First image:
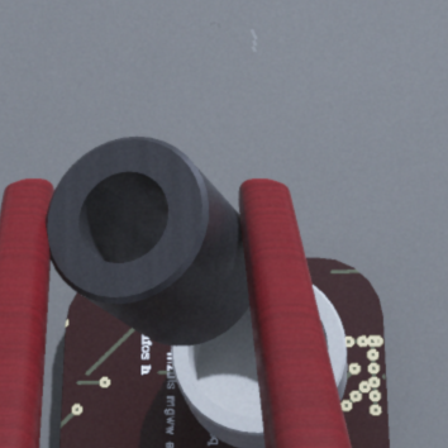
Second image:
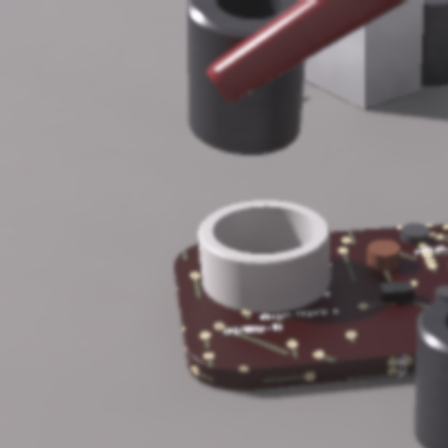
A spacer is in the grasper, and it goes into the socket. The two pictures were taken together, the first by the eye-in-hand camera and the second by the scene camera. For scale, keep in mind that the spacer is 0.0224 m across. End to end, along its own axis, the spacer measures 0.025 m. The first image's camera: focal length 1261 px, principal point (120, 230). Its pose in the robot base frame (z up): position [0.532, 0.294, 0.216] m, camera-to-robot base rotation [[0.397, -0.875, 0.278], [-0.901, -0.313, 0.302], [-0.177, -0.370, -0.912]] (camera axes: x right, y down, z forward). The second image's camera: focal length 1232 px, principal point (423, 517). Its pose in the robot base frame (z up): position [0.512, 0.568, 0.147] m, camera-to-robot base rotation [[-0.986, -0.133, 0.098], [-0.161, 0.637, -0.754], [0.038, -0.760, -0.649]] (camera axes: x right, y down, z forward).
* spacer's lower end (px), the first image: (185, 270)
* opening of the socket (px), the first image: (257, 348)
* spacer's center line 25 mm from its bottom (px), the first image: (123, 217)
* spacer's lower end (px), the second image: (244, 122)
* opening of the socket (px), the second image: (264, 229)
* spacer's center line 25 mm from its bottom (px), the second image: (248, 3)
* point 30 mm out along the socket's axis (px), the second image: (257, 95)
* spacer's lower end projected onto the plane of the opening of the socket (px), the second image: (252, 248)
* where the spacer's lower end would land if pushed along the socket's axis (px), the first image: (207, 328)
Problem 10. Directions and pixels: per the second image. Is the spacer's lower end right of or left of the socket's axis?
left
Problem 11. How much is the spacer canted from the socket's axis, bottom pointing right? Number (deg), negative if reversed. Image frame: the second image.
-5
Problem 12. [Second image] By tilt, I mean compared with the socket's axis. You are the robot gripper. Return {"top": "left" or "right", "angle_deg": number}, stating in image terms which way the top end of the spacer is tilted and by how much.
{"top": "right", "angle_deg": 5}
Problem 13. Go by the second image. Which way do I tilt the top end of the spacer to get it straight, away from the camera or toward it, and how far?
Away from the camera, 11 degrees
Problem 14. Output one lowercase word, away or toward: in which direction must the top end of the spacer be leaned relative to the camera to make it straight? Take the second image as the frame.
away
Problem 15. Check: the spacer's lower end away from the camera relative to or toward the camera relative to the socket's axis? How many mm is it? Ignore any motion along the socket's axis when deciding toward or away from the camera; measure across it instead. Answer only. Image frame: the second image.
toward, 8.4 mm
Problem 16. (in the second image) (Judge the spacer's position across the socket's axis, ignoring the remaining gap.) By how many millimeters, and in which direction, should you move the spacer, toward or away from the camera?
8.4 mm away from the camera
